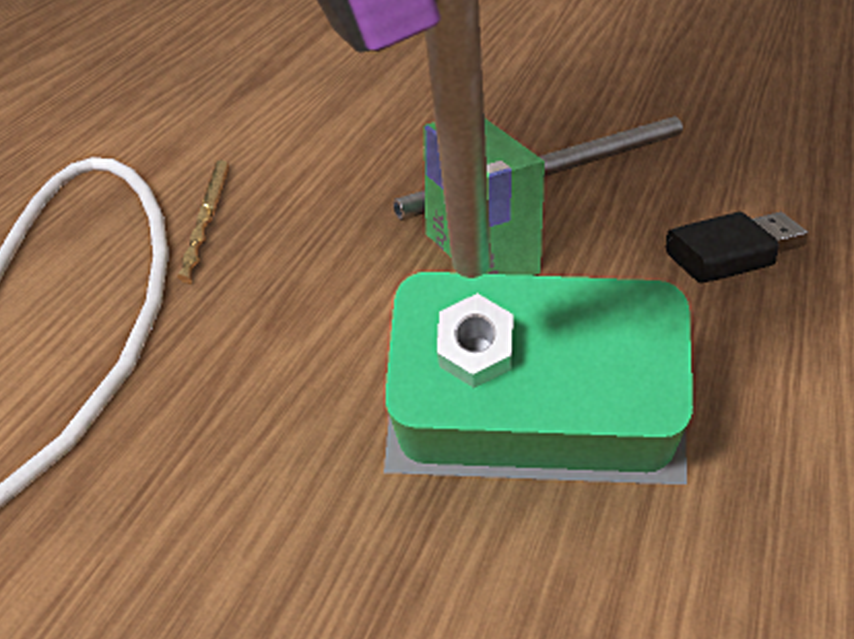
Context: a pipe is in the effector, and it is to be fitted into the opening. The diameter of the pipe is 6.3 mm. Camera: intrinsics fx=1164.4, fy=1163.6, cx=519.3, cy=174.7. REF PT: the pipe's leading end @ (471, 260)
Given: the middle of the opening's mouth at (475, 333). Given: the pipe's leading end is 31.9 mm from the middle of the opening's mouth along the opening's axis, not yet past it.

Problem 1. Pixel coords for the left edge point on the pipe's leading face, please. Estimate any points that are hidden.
(452, 261)
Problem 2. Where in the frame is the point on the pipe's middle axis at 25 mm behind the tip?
(465, 188)
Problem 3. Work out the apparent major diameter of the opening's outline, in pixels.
37
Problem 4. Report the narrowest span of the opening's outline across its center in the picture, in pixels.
35
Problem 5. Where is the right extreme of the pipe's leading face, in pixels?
(491, 258)
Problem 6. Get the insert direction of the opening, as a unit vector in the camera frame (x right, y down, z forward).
[0.00, 0.47, 0.88]
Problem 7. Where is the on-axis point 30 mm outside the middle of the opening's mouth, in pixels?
(469, 267)
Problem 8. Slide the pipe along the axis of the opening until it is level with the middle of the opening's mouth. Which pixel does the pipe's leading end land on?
(477, 330)
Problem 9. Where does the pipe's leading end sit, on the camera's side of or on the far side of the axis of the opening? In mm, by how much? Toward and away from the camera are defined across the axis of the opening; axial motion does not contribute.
0.4 mm to the far side
